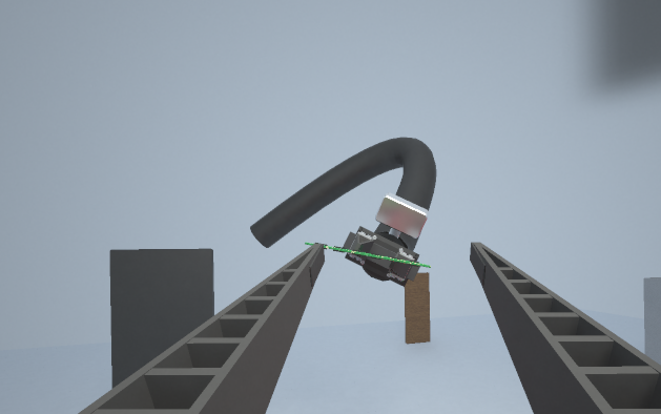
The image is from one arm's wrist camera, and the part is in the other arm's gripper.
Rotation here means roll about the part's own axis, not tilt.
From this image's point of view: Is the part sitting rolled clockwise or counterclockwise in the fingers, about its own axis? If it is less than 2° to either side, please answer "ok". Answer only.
Counterclockwise

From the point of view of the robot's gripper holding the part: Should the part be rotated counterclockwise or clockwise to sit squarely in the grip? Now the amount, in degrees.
15° counterclockwise
